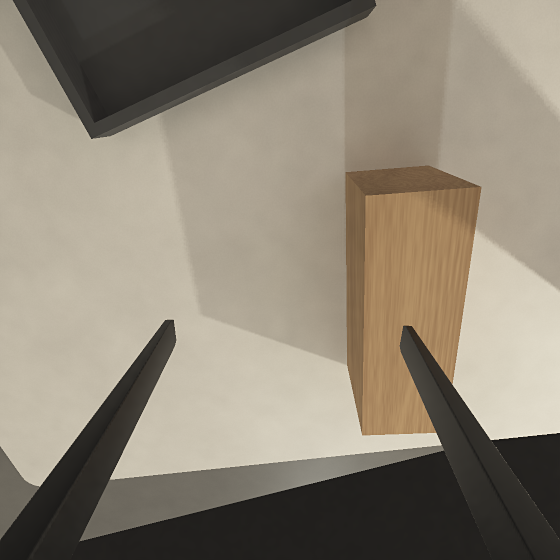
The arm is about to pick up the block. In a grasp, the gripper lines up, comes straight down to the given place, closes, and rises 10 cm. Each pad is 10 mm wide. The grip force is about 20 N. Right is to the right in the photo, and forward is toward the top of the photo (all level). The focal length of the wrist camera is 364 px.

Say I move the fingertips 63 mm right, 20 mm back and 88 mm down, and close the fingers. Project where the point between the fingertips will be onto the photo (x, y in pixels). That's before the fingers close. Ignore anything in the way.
[402, 276]

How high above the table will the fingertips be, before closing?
41 mm

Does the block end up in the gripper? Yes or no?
Yes

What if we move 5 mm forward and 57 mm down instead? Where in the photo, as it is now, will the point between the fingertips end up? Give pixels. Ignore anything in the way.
[288, 253]

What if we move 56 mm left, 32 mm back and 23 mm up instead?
[99, 461]

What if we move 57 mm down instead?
[288, 264]

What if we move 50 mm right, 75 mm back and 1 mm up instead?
[410, 494]
